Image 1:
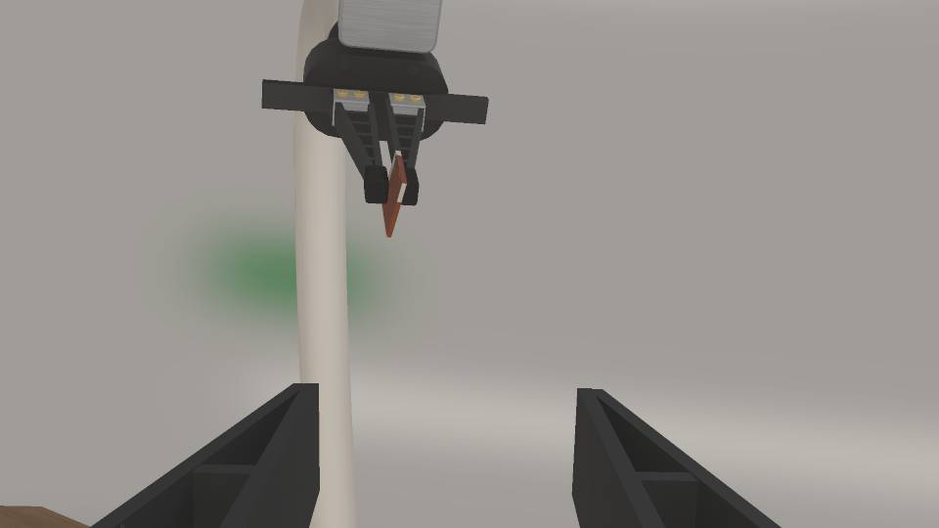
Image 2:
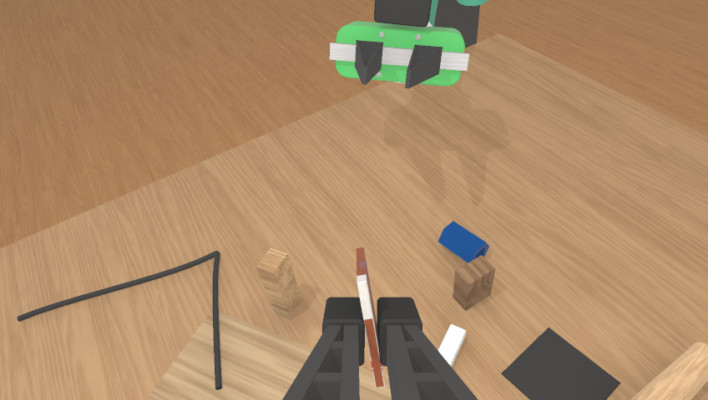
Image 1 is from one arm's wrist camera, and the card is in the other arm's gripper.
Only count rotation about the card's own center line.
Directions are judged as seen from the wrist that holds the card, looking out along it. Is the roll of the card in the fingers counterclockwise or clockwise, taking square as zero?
Counterclockwise
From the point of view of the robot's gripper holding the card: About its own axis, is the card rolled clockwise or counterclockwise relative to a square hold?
Counterclockwise
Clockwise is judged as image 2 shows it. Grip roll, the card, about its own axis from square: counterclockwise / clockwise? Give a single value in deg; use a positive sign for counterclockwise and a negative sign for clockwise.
10
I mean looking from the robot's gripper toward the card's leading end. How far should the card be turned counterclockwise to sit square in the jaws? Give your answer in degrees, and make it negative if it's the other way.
-10
